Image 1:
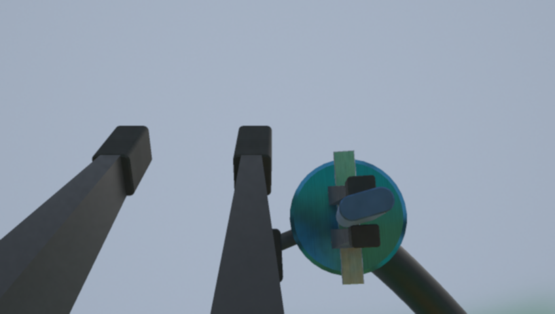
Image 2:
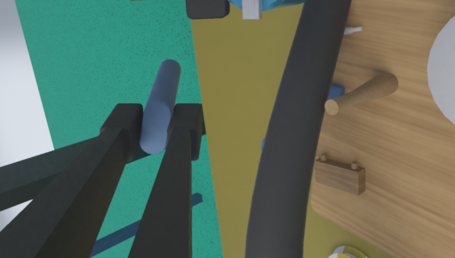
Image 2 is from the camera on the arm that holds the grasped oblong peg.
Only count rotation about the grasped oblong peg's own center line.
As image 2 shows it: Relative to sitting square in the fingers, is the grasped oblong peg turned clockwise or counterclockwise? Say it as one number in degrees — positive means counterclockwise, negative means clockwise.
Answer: -13

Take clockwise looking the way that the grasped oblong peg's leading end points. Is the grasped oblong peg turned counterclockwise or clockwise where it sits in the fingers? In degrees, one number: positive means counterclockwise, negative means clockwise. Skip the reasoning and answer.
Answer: -13

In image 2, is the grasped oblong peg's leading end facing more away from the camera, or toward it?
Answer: Away

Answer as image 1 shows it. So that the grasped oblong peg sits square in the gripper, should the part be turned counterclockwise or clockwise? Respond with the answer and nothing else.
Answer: Clockwise

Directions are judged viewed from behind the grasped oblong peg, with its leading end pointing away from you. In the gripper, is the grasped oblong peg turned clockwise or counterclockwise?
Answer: Clockwise
